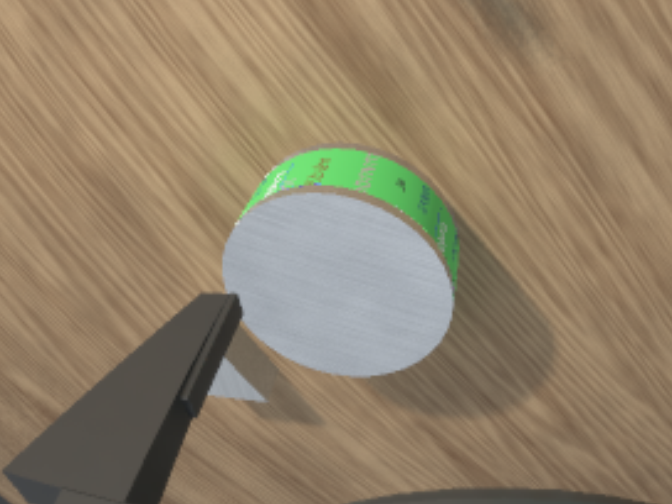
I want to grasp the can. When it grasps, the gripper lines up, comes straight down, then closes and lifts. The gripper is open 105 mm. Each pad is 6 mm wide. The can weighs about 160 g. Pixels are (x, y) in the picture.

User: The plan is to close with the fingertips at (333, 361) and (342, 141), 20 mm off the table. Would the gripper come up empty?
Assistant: No.
